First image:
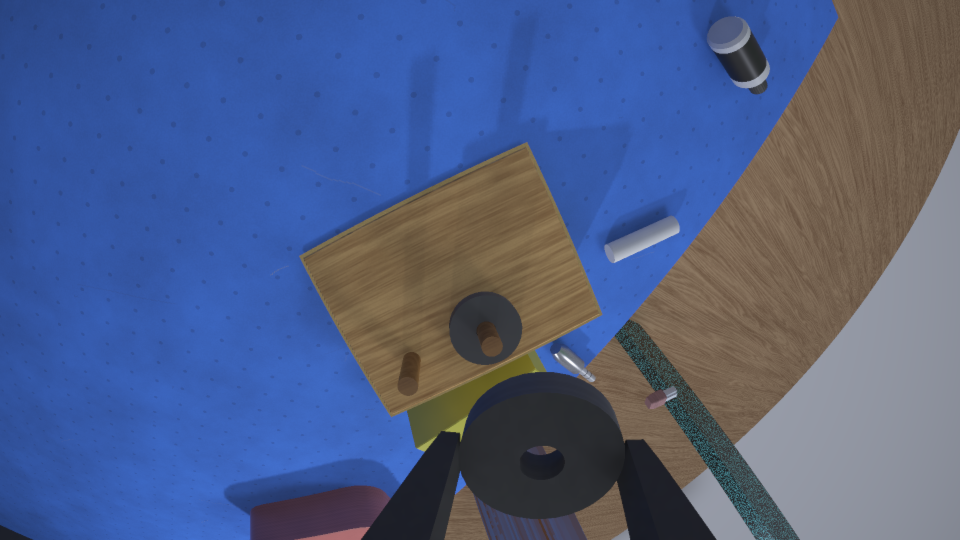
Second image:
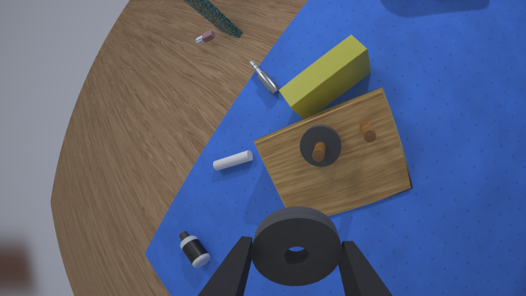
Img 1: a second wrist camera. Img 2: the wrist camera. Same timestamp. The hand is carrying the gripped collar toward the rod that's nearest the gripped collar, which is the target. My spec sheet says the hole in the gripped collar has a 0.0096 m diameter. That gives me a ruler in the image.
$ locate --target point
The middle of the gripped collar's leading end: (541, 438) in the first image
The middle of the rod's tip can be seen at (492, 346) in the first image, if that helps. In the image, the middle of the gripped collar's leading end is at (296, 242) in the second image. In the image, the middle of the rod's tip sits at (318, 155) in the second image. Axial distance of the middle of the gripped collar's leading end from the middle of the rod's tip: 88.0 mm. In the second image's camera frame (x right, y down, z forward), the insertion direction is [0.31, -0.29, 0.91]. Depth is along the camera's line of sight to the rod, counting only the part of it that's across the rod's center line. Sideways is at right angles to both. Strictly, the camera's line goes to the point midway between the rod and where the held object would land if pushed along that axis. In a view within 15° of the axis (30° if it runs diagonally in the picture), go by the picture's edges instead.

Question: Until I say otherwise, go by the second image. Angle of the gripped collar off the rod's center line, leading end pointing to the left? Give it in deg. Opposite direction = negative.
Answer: 11
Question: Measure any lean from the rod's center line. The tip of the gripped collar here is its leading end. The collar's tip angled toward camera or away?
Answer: away
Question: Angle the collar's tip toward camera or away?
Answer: toward
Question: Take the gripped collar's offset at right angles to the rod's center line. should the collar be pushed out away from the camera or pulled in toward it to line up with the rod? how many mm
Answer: pulled in toward the camera, 8.3 mm
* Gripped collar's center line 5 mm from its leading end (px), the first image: (541, 452)
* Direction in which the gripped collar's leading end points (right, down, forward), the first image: [0.11, -0.23, 0.97]
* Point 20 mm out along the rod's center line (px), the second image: (315, 165)
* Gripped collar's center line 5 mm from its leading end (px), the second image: (296, 249)
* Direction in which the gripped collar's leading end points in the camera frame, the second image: [0.11, -0.23, 0.97]
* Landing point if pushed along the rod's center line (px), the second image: (317, 166)
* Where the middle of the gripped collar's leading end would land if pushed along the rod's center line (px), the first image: (492, 328)
